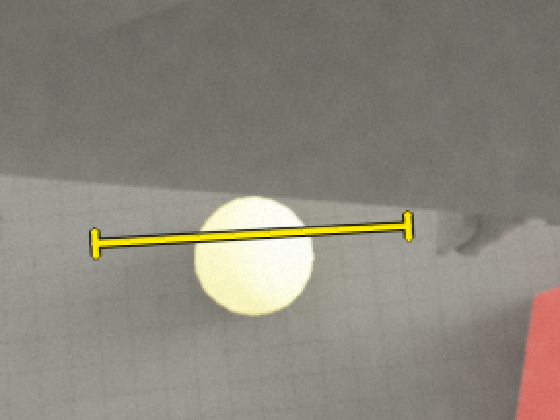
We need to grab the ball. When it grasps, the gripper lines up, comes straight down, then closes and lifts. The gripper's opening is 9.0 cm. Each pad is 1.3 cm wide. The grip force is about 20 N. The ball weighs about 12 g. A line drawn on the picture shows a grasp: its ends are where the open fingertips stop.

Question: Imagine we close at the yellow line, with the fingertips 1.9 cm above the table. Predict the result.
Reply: It's held firmly, and lifts cleanly.
